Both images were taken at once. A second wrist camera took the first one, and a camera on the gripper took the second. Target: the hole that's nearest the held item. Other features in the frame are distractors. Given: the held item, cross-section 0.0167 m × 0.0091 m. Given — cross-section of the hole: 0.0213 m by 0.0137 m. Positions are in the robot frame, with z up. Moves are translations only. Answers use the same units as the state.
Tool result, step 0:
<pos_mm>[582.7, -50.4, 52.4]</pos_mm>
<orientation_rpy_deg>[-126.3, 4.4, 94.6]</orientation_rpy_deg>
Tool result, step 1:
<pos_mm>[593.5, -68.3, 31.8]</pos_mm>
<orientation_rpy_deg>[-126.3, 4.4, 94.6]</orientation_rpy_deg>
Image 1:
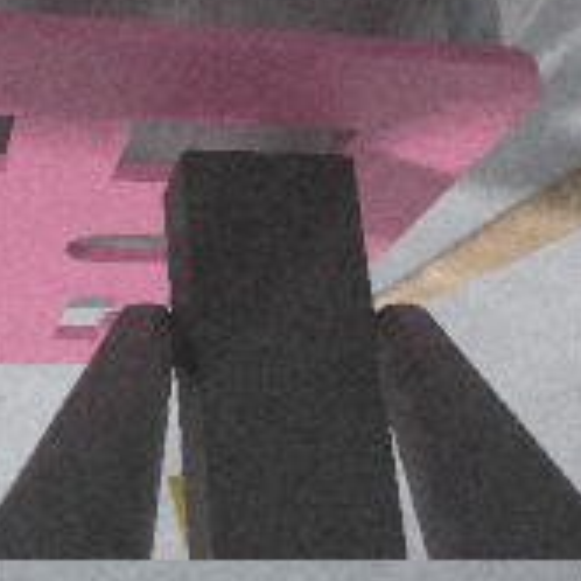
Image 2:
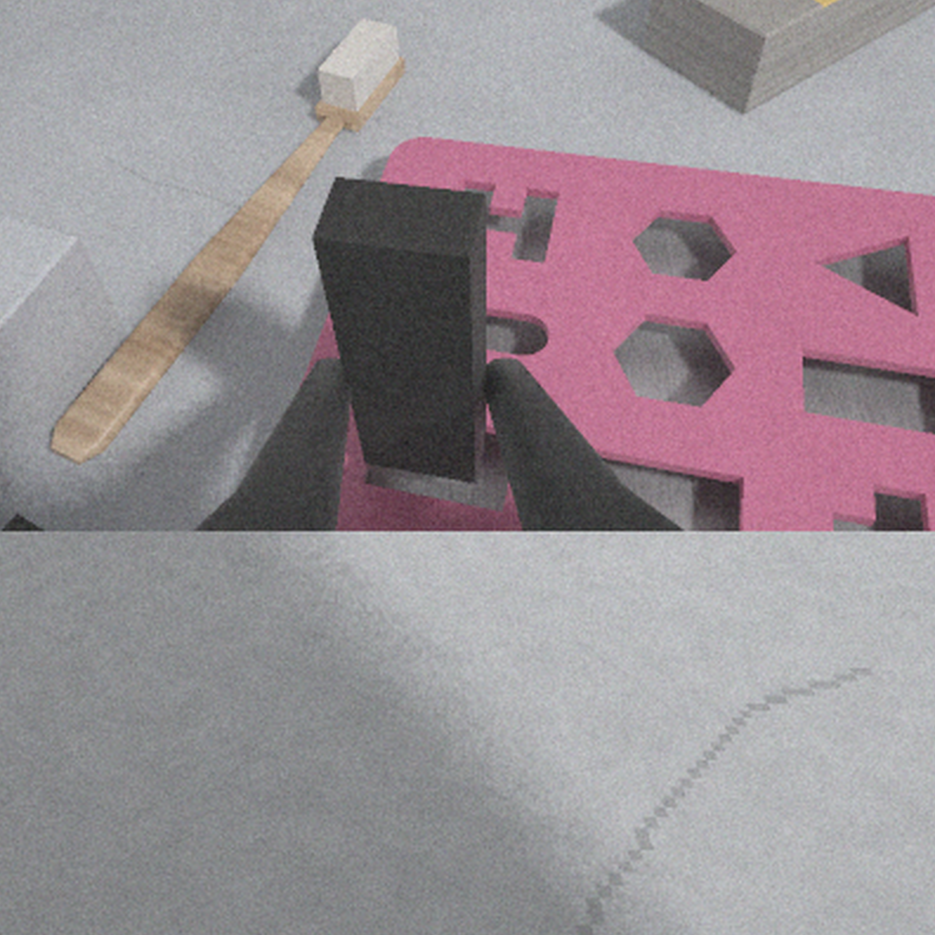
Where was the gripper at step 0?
[582.7, -50.4, 52.4]
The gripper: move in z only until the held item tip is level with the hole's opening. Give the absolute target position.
[593.5, -68.3, 30.5]
